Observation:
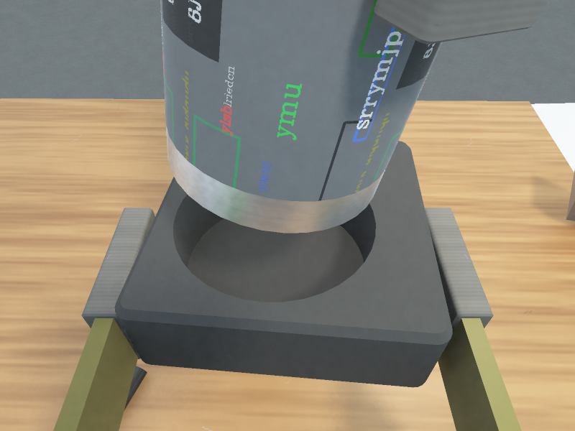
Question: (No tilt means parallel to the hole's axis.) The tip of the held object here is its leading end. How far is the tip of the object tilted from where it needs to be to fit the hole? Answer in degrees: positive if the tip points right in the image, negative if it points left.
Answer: -9.8°

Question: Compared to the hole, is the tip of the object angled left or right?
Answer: Left.

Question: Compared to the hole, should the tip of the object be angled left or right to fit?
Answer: Right.

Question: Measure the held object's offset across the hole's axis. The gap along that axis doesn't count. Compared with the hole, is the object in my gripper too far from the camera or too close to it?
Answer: It's too close to the camera.

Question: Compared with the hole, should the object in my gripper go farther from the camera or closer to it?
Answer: It should go farther from the camera.

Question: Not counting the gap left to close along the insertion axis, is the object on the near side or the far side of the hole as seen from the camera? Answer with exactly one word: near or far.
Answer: near
